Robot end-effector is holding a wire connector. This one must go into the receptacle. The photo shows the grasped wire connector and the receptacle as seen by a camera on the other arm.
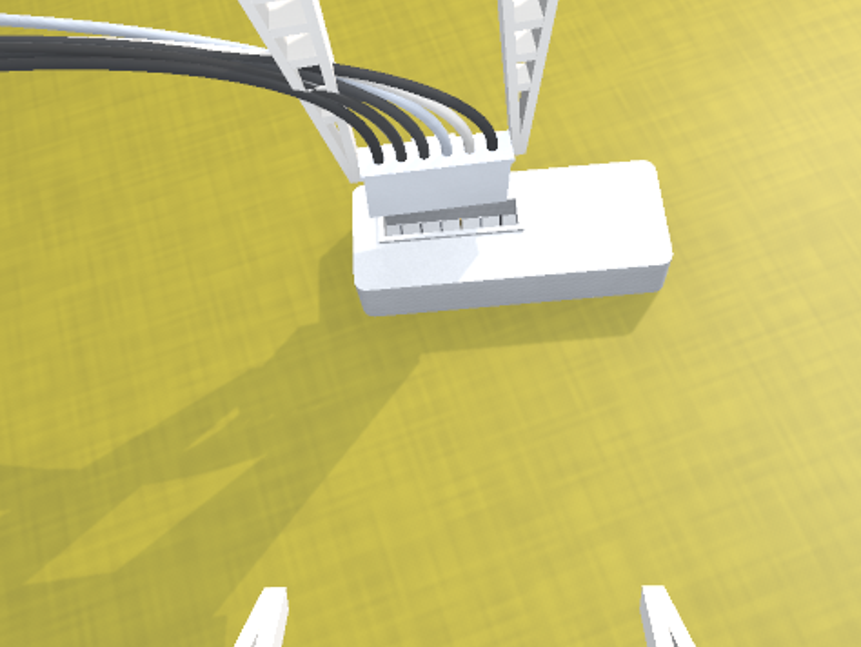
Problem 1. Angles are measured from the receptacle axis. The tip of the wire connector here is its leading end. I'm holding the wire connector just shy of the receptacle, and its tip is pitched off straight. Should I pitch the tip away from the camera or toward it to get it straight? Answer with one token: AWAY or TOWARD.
TOWARD
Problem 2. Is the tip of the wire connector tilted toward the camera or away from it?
away
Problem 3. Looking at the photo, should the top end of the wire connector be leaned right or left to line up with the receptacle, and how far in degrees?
Left, 3.5°
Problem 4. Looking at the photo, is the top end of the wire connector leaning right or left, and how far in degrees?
Right, 3.5°
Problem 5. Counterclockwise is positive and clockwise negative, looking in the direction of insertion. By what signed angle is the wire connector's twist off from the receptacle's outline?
+4.4°
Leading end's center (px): [436, 197]
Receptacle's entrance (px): [450, 217]
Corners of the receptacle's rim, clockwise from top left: [383, 210], [515, 198], [518, 224], [384, 236]
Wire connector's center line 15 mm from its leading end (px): [436, 169]
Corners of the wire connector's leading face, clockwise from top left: [366, 192], [501, 176], [506, 201], [369, 218]
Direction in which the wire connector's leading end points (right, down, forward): [-0.02, 0.42, 0.91]
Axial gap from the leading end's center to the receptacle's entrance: 12 mm
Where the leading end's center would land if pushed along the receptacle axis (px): [439, 219]
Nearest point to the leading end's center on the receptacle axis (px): [447, 194]
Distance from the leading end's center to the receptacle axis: 3 mm
